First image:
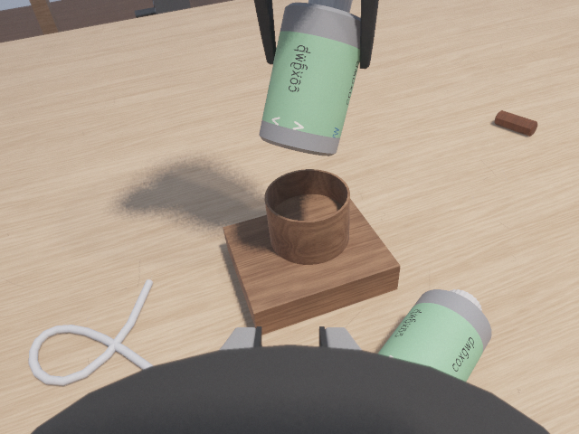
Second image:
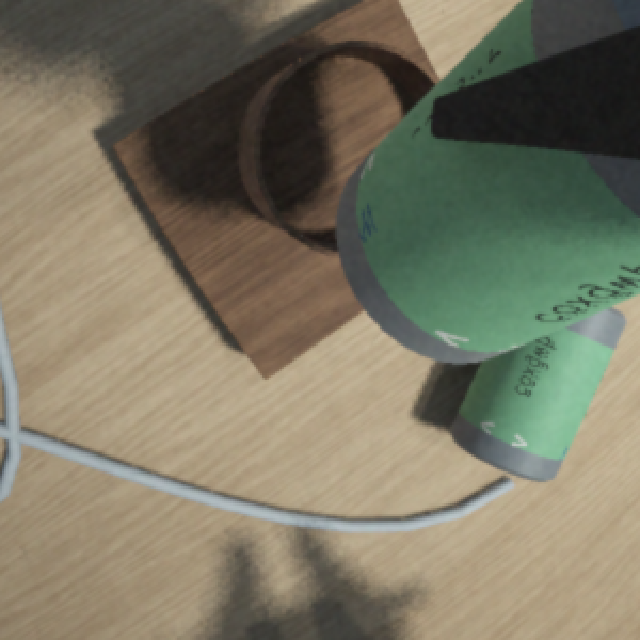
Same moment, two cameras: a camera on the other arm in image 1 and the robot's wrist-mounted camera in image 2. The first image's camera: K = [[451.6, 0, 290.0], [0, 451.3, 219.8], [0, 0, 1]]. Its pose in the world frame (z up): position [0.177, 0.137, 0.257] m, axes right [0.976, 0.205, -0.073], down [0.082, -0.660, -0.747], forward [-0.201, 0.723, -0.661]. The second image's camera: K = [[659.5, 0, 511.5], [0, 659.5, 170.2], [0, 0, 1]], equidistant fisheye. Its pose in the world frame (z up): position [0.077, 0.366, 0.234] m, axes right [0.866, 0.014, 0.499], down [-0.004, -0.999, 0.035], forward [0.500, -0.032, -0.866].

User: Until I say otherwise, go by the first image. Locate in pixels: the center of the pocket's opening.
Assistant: x=307, y=193

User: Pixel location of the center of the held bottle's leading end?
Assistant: x=297, y=146

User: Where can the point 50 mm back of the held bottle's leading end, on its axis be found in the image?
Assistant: x=318, y=54

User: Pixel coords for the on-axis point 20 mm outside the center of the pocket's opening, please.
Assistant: x=305, y=168

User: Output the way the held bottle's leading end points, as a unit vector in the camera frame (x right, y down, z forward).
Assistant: [-0.22, 0.94, 0.26]

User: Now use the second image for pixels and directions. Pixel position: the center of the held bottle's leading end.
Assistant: x=439, y=251

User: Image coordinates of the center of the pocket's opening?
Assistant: x=363, y=150

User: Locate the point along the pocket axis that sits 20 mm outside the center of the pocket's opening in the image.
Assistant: x=389, y=151

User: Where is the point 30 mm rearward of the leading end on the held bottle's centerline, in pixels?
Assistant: x=539, y=182

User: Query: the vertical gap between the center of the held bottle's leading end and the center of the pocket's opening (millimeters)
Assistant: 48 mm

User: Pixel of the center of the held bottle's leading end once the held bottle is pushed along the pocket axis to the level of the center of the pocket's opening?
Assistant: x=363, y=224

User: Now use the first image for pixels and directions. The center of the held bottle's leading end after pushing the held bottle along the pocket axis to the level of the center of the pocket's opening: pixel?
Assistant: x=301, y=212

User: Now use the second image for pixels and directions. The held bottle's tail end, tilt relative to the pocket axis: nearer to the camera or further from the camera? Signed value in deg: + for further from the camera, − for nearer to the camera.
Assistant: 6.1

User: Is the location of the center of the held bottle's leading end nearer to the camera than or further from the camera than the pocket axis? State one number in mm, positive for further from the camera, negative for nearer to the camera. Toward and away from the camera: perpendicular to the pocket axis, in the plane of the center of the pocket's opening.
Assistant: 4

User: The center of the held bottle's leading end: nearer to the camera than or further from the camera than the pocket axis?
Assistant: Further

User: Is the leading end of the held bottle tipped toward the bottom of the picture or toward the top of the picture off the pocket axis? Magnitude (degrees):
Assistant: Down, 30.2°

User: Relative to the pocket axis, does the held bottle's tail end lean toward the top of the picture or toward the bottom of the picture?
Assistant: Up

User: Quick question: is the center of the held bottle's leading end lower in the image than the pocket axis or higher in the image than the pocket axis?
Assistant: Lower

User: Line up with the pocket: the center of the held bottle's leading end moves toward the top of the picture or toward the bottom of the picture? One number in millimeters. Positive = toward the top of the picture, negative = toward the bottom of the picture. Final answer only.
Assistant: 18
